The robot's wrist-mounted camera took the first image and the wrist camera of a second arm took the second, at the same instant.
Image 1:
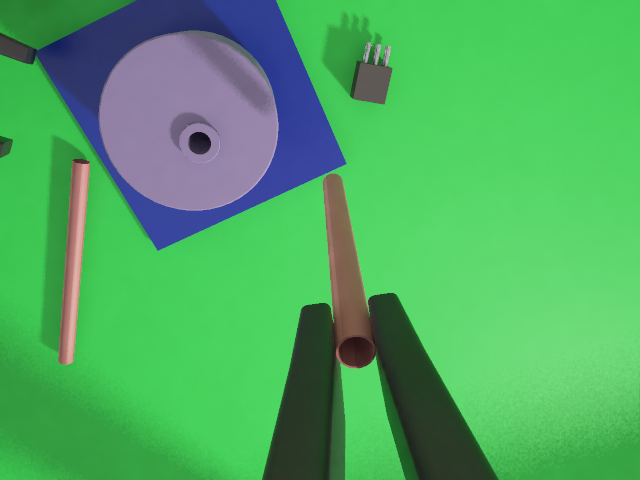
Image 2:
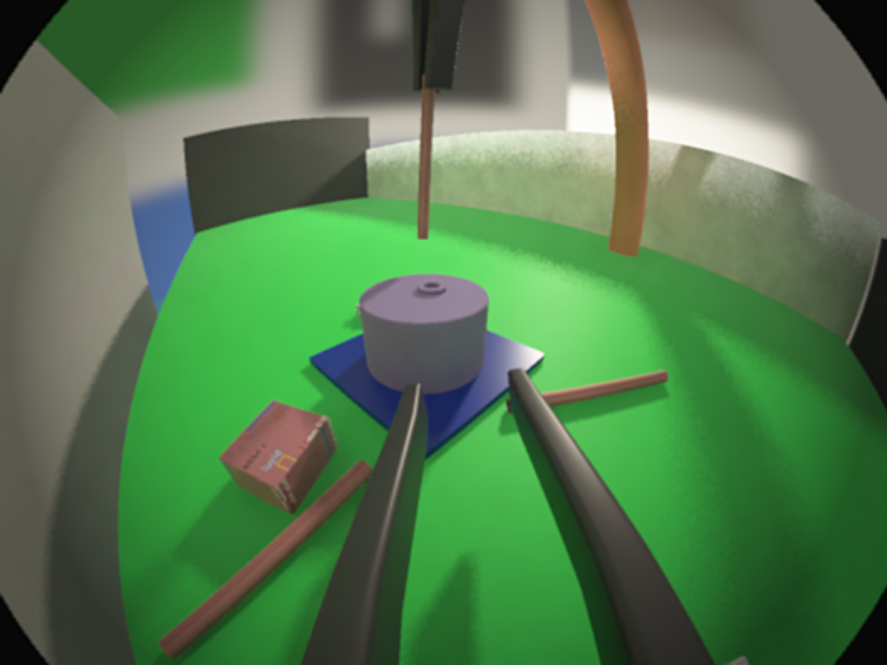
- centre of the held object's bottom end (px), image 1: (332, 183)
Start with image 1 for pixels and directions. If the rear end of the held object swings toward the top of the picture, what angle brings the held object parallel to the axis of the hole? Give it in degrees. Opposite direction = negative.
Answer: 1
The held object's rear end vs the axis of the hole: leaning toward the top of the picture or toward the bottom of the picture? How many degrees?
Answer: 1° down
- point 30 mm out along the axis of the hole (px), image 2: (431, 235)
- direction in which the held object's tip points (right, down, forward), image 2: [-0.05, 0.82, 0.58]
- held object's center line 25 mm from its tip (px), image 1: (335, 203)
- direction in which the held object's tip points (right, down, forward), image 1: [0.00, -0.39, 0.92]
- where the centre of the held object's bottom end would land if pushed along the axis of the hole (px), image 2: (423, 259)
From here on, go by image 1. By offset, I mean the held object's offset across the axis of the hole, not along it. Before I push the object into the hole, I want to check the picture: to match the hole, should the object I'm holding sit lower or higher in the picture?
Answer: higher
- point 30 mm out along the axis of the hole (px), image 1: (191, 160)
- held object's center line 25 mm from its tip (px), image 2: (423, 205)
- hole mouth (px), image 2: (431, 285)
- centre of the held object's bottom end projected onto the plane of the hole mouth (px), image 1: (328, 172)
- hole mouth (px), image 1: (199, 143)
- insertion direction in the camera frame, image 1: [-0.08, -0.38, 0.92]
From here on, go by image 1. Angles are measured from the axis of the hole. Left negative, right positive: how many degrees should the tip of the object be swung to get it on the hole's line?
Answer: -5°
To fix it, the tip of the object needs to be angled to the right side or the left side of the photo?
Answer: It needs to be angled to the left side.
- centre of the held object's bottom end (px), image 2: (422, 238)
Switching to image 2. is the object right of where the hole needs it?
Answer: no
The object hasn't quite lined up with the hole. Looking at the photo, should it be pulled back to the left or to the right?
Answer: It should be pulled back to the right.
